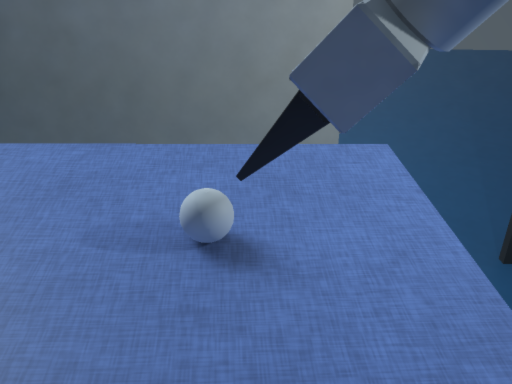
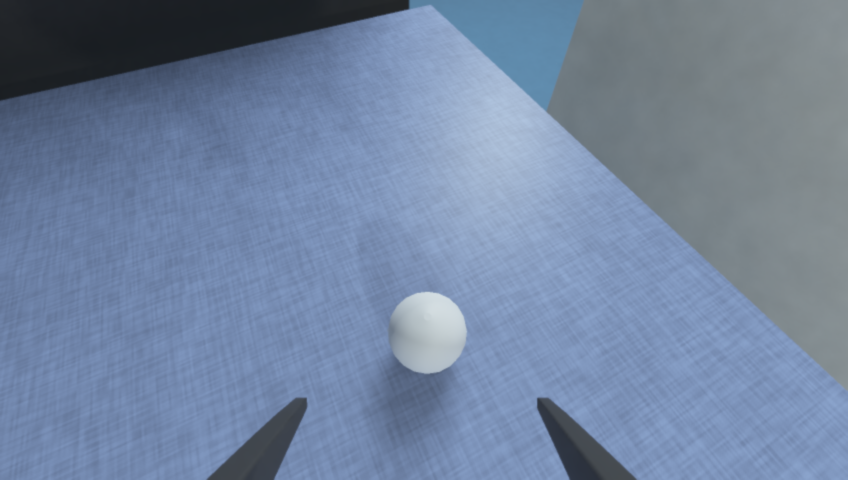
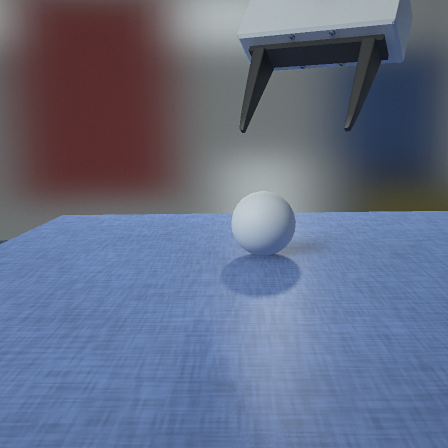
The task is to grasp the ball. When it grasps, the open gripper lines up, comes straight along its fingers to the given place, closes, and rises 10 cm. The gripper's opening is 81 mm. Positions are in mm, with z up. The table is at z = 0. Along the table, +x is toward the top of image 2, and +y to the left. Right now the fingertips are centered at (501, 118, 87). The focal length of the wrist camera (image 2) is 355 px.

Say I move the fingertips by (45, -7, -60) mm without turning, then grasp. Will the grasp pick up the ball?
Yes.

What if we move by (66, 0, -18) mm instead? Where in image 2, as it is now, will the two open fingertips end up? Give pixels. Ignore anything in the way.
(341, 265) and (503, 265)

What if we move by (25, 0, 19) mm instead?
(306, 314) and (539, 314)
